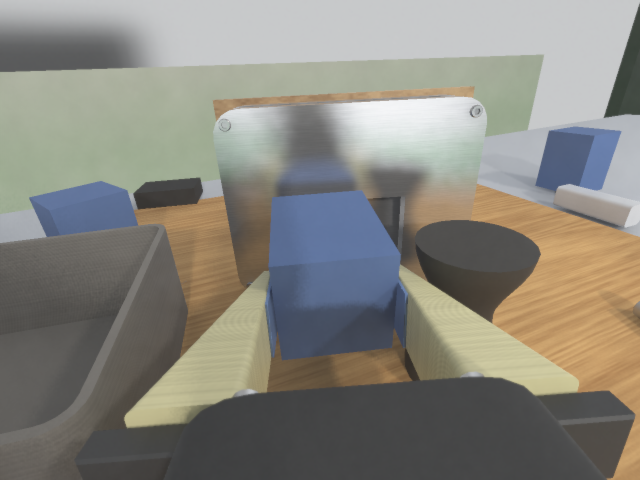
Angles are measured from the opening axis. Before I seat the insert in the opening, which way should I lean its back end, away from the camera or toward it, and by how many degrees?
Toward the camera, by 4 degrees.
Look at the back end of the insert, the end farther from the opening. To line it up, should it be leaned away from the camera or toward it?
Toward it
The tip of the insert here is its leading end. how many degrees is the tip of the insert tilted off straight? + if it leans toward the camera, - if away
+4°
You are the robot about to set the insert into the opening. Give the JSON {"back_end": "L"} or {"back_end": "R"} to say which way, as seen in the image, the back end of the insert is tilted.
{"back_end": "R"}
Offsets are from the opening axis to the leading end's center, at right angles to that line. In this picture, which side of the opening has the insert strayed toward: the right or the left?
It has strayed toward the left.
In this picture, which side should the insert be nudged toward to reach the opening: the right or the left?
It should be nudged toward the right.
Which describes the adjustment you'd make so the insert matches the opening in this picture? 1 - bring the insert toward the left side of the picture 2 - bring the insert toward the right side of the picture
2
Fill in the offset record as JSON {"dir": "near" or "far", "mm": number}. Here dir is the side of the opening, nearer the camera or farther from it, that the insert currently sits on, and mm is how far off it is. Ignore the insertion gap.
{"dir": "near", "mm": 11}
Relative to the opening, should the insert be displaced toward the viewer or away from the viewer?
Away from the viewer
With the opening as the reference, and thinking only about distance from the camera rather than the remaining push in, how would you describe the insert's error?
Closer to the camera than the target
